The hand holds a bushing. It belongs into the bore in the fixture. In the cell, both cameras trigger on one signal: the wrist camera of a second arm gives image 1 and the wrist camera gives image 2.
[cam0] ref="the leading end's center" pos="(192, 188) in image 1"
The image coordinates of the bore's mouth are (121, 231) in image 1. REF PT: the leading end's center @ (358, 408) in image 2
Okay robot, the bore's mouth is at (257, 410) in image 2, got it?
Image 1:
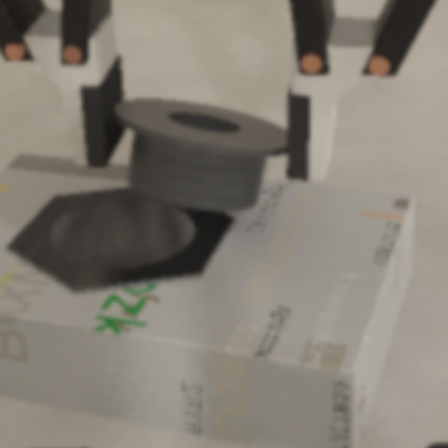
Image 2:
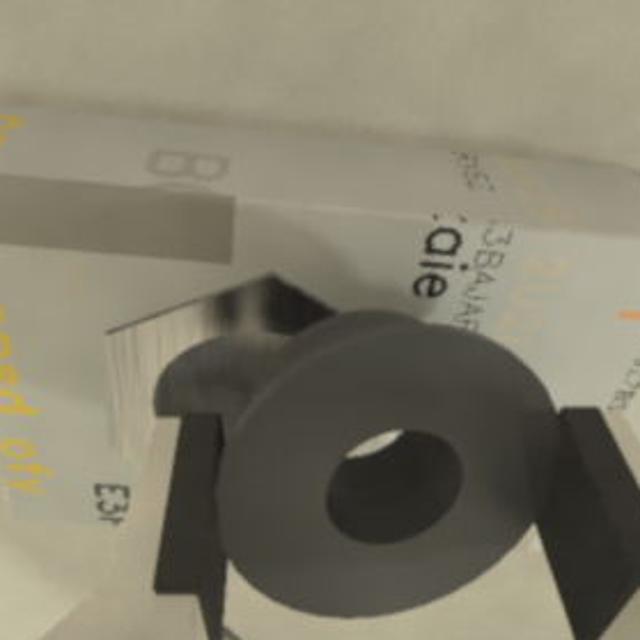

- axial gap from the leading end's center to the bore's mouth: 9 mm
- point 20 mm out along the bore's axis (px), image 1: (116, 162)
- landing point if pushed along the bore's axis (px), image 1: (193, 217)
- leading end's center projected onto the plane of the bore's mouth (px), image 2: (353, 368)
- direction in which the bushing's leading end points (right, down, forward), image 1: [-0.16, 0.95, 0.27]
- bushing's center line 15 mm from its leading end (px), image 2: (388, 473)
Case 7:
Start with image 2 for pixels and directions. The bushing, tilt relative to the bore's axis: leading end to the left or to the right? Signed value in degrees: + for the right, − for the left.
-10.3
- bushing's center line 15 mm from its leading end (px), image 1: (202, 133)
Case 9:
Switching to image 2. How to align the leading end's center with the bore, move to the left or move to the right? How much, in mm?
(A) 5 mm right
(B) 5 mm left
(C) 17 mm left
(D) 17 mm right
C
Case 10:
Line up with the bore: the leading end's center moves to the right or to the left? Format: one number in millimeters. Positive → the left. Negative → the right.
+17
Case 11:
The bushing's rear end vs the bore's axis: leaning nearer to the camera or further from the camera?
nearer
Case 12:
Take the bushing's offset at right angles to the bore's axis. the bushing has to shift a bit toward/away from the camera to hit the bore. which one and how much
away, 10 mm
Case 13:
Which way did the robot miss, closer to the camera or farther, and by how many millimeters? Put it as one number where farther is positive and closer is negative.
-10 mm
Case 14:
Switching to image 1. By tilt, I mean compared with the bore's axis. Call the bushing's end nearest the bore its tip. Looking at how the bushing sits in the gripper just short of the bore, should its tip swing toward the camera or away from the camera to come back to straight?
Its tip should swing 9.7° away from the camera.
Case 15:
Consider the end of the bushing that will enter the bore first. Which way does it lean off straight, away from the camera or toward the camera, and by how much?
Toward the camera, 9.7°
